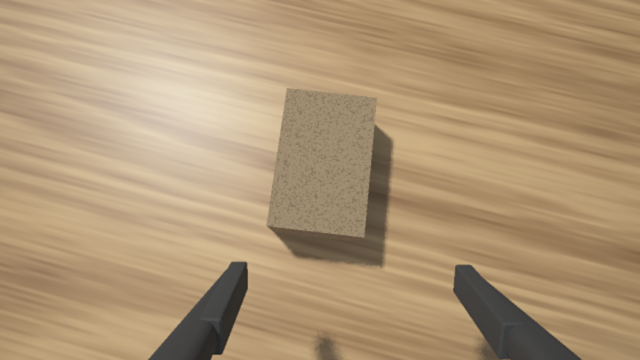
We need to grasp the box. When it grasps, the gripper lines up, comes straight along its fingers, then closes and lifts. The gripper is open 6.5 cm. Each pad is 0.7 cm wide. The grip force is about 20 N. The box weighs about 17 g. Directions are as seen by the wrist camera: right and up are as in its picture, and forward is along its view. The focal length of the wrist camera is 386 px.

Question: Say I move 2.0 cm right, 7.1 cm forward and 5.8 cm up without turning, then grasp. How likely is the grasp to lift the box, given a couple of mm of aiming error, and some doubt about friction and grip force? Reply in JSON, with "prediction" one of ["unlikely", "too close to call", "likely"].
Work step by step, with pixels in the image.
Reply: Open fingertips: [315, 125] and [445, 126]
Their height above the table: 0.5 cm
Way in: a finger hits the box at [303, 137].
Answer: {"prediction": "unlikely"}
